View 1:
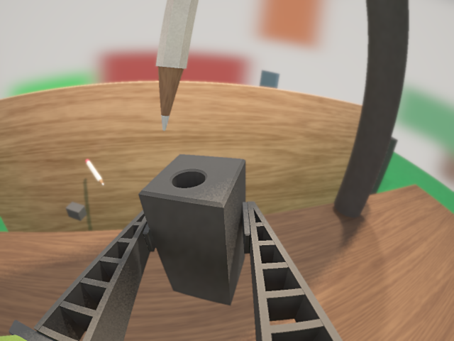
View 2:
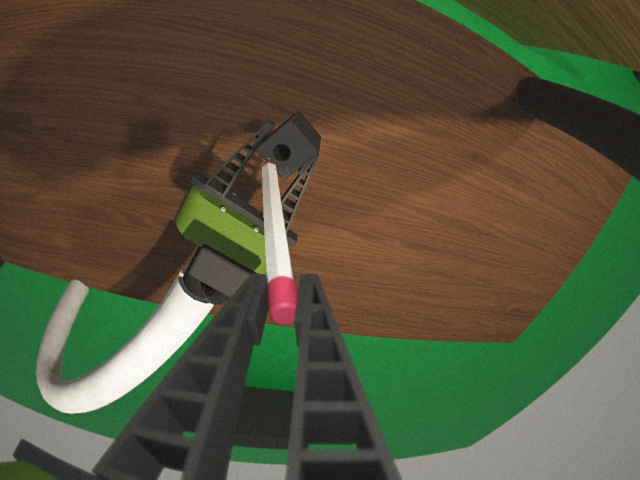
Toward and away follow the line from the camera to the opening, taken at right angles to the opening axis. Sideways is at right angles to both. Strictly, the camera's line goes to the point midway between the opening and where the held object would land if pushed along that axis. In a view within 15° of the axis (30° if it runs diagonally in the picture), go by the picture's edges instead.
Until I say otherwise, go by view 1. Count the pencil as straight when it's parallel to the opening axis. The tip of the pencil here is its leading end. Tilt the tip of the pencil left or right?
Right
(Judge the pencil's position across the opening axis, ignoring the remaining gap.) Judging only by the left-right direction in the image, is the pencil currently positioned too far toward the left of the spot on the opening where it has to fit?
Yes
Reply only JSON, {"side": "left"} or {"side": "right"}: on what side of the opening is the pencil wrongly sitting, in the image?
{"side": "left"}
